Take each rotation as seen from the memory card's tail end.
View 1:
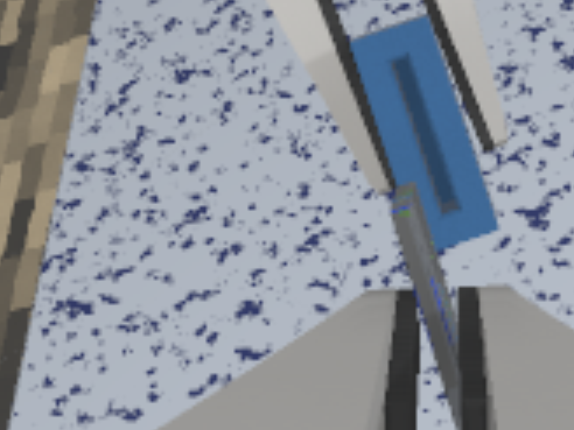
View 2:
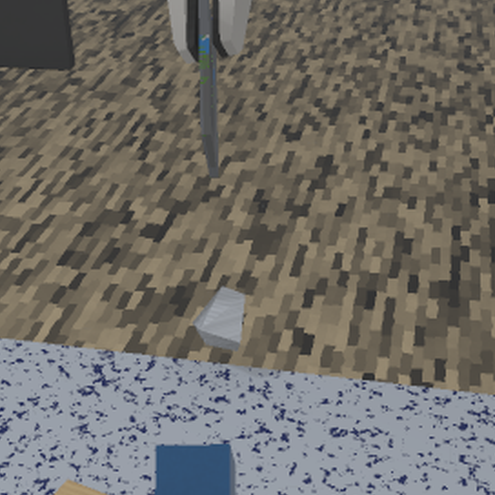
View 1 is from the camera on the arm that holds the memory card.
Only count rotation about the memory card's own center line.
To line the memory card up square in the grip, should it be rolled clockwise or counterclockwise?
Clockwise
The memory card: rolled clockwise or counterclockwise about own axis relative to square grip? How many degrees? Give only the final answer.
Counterclockwise, 16 degrees
